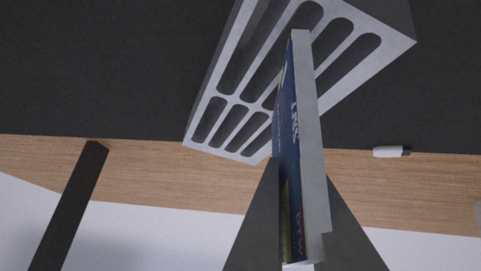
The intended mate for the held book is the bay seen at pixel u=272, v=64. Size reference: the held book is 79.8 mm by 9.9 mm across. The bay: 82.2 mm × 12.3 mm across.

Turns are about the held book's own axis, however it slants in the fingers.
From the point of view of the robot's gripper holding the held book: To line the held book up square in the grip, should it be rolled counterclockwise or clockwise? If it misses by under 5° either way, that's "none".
counterclockwise
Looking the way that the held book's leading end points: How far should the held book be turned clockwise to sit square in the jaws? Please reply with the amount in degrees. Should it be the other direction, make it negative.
-10
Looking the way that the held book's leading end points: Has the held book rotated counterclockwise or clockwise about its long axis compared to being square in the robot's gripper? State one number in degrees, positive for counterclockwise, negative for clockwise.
-10
